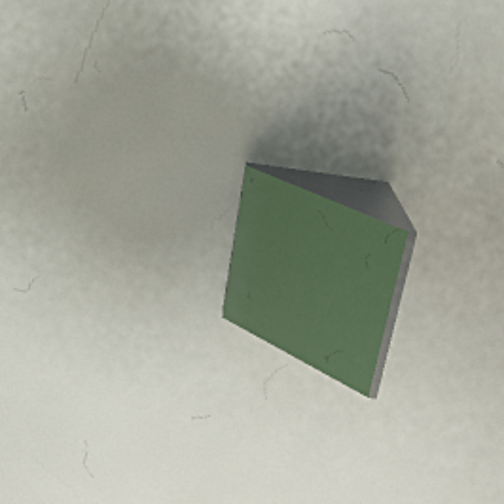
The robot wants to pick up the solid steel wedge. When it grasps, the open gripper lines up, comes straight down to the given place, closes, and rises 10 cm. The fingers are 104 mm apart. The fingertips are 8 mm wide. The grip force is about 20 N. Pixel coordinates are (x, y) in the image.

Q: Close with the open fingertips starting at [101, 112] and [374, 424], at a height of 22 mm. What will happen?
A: A finger catches its edge, and pushes it aside.
